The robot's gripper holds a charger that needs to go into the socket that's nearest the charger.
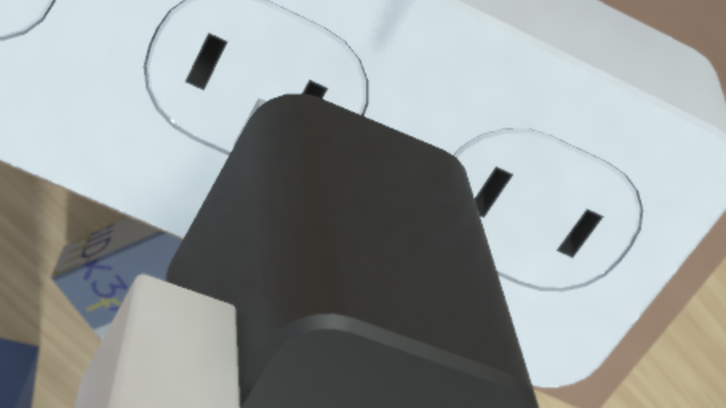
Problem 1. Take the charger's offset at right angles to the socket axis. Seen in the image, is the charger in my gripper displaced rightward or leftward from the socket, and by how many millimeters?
Rightward, 6.7 mm
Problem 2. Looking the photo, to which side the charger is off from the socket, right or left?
Right
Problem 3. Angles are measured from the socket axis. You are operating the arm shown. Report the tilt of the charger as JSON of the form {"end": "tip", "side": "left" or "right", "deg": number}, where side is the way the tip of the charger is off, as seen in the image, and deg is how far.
{"end": "tip", "side": "left", "deg": 9}
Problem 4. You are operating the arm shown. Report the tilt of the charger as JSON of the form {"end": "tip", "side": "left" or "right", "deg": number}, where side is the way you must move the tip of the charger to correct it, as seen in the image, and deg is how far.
{"end": "tip", "side": "right", "deg": 9}
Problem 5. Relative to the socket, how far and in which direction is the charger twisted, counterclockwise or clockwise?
It's twisted 2° clockwise.
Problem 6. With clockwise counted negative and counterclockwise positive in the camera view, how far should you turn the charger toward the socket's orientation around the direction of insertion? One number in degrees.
+2°
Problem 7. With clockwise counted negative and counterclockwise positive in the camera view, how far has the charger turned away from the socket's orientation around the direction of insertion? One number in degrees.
-2°
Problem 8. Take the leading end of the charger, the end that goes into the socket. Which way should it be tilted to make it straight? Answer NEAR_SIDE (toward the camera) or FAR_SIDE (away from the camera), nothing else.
NEAR_SIDE
